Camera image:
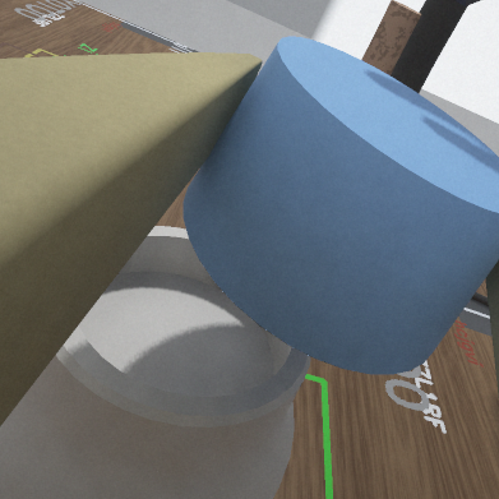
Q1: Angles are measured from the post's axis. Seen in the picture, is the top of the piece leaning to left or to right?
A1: right

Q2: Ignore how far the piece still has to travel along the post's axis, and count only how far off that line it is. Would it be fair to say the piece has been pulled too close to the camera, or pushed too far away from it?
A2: pushed

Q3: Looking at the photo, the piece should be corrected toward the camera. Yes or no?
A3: Yes

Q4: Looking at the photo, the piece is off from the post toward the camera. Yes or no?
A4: No

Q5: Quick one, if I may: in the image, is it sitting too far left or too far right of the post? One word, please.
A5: right
